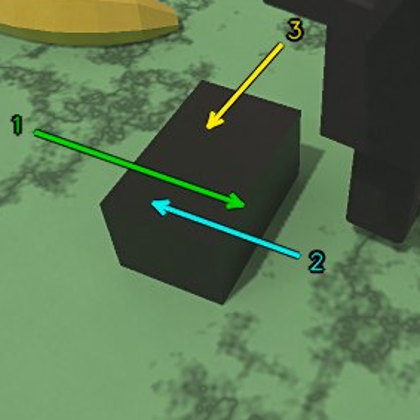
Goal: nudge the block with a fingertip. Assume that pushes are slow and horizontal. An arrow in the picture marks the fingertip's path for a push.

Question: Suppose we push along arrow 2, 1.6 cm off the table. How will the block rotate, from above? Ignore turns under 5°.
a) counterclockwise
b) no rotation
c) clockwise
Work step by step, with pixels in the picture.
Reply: The push goes from (297, 255) to (154, 203).
In the picture, it goes mostly left.
The center of mass is at (211, 186).
The push's line passes below the center of mass.
Pushing left, below the center of mass, turns it clockwise.
Answer: c
